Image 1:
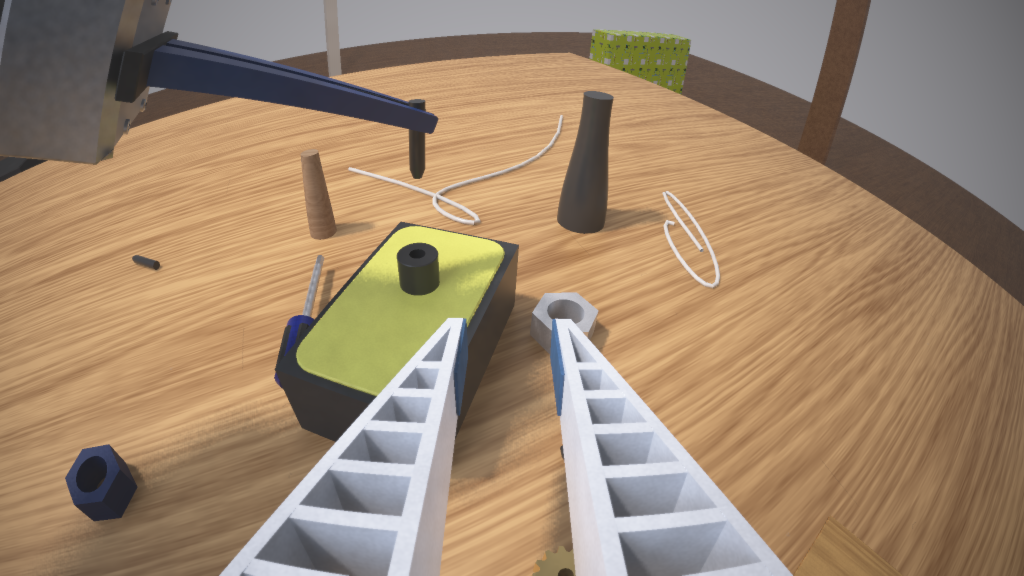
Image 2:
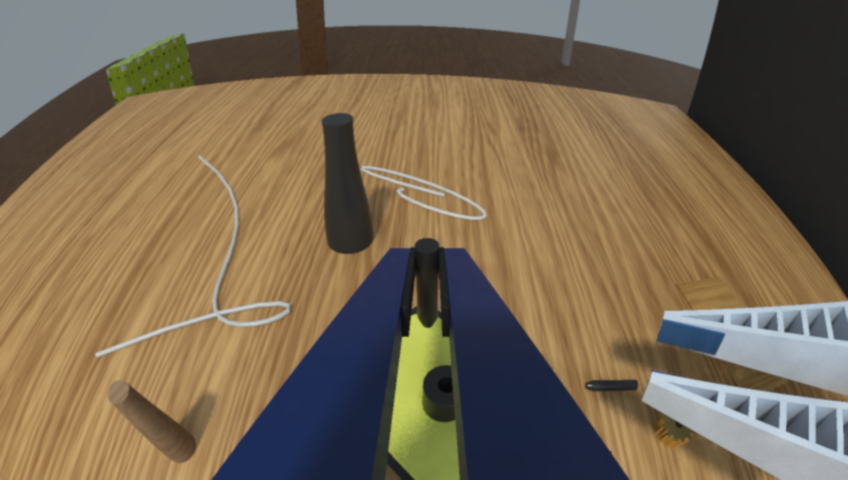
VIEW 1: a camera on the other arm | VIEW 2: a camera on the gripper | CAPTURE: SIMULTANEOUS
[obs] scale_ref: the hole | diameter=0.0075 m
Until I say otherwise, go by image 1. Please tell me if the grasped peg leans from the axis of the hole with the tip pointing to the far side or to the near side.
Near side
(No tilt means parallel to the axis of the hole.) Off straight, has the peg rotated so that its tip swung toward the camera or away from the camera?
Toward the camera
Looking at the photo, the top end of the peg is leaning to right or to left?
right
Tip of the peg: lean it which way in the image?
Right
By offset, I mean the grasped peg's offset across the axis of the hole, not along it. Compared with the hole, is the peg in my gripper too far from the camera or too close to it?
It's too far from the camera.
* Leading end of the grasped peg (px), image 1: (417, 177)
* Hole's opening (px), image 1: (417, 253)
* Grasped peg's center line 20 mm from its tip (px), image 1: (416, 133)
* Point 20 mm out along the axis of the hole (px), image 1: (414, 216)
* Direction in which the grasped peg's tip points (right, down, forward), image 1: [-0.07, 0.81, 0.59]
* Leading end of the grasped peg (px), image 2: (427, 323)
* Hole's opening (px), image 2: (446, 384)
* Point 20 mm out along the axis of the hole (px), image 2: (450, 358)
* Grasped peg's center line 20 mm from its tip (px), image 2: (427, 281)
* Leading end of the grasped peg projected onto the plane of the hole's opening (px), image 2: (425, 372)
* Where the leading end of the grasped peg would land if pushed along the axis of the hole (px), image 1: (421, 241)
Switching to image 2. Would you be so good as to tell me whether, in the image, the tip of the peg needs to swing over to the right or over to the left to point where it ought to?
It needs to swing 2° over to the left.
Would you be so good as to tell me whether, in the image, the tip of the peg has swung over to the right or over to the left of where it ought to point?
It has swung 2° over to the right.
